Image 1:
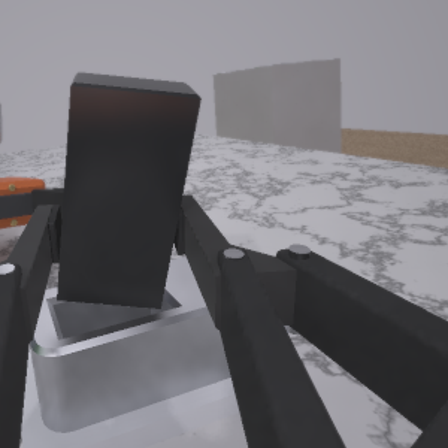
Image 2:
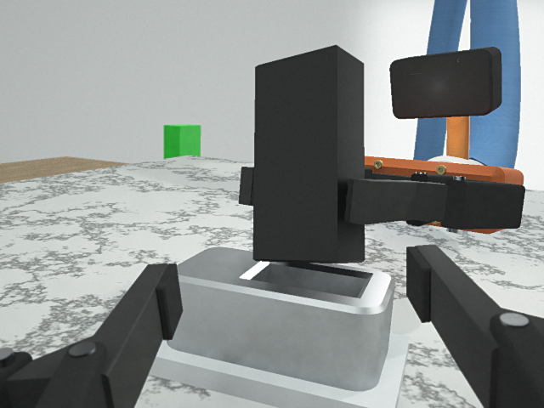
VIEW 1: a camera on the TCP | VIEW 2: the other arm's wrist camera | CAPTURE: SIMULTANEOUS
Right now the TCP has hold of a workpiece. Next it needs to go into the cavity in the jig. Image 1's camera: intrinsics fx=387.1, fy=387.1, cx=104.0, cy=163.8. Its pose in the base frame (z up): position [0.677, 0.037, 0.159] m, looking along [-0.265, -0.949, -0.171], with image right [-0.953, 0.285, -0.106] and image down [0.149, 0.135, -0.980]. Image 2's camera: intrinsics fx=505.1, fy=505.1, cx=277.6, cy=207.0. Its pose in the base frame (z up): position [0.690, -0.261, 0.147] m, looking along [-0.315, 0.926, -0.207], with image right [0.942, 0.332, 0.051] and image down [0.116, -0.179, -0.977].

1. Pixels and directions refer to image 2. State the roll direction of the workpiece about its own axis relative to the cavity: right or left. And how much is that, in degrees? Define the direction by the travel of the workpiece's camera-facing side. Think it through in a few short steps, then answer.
Across its leading end, its midline runs from (270, 261) to (349, 263)
Matched to the cavity, that would run from (264, 261) to (354, 262)
So it's rolled about 17° left
So: 17° left
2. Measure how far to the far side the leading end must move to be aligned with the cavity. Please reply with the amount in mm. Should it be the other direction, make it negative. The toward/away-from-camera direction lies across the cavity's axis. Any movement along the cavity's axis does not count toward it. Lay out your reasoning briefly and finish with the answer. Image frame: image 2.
Image 2: leading end at (308, 262), cavity at (308, 275)
Image 1: leading end at (108, 287), cavity at (110, 302)
Let g be the gap along the axis, d the offset away from image 2's camera, and s the offset to the right in image 2
s ≈ -0.5 mm
In image 2 it looks 4.8 mm out along the axis: 0.94 g + 0.33 d = 4.8
In image 1 it looks 5.3 mm out along the axis: 0.87 g - 0.43 d - 0.24 s = 5.3
Solving: g = 5.5 mm, d = -1.0 mm
So: 1.0
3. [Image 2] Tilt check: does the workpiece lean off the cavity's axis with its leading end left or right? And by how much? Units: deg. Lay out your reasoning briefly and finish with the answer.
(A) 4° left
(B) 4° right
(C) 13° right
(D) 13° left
Leading end at (308, 262)
50 mm back along its center line: (308, 126)
If it were straight, that would be at (317, 123)
The difference has a component of 8.8 px left
At about 2.8 px/mm, that's 8.8 / 2.8 = 3.1 mm
Its upper end leans asin(3.1 / 50) = 4° that way, so its leading end points right
So: B
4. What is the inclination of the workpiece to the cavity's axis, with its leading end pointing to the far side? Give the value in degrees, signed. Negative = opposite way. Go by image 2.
-16
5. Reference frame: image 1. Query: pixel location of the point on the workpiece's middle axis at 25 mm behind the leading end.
(116, 227)
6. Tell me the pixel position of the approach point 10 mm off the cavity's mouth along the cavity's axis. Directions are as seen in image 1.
(107, 276)
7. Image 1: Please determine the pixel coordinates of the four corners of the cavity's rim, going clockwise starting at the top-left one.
(51, 300), (147, 276), (174, 304), (63, 335)
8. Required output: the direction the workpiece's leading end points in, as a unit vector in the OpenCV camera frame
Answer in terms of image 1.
[-0.10, 0.92, 0.37]
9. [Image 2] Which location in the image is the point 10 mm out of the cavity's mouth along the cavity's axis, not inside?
(310, 249)
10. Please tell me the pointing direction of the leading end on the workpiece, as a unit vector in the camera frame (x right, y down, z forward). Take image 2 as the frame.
[-0.01, 1.00, -0.08]
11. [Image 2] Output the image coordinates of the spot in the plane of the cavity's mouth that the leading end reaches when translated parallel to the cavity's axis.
(307, 276)
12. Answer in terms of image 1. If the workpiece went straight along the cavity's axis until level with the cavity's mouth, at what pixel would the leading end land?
(110, 300)
